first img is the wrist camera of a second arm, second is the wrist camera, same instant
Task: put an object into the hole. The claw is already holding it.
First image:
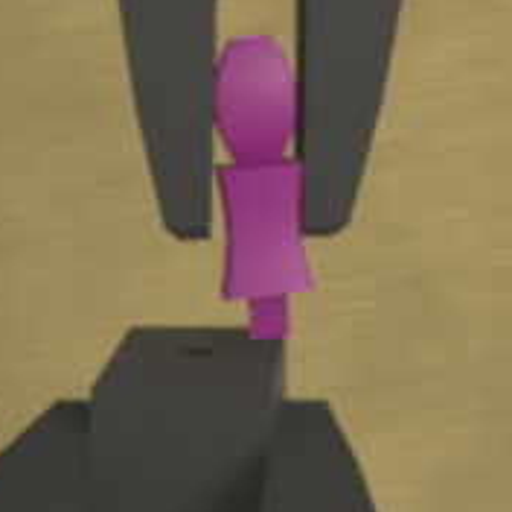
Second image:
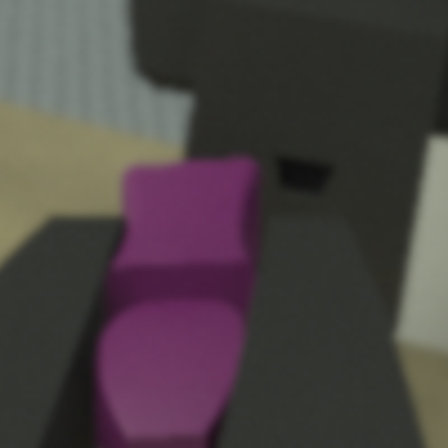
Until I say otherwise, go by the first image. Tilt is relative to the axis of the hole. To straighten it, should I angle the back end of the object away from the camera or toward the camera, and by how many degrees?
Toward the camera, 2 degrees

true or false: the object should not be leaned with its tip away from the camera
false

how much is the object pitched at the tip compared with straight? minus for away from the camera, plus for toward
+2°

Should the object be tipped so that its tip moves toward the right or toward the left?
Its tip should move toward the left.

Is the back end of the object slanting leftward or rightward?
It slants leftward.

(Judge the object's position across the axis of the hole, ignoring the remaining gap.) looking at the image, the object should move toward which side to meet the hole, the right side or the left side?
the left side
